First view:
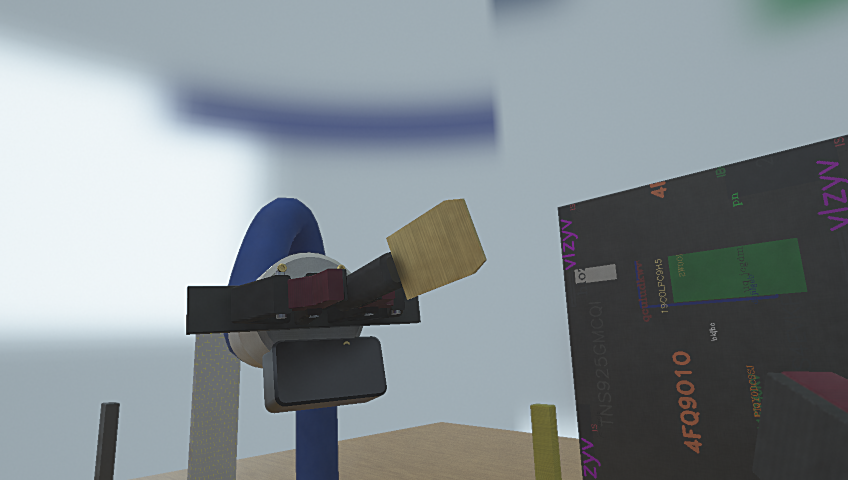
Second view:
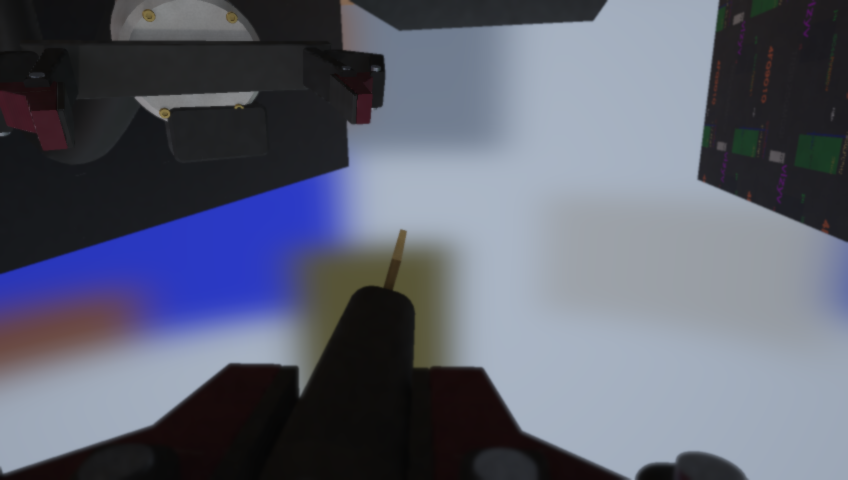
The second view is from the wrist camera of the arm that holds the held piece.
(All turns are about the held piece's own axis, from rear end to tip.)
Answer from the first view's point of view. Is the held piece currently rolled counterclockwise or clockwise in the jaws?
counterclockwise

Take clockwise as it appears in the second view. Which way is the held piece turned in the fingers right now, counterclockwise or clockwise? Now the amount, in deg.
15° clockwise

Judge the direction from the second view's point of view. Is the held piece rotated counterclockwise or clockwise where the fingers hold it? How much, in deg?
15° clockwise
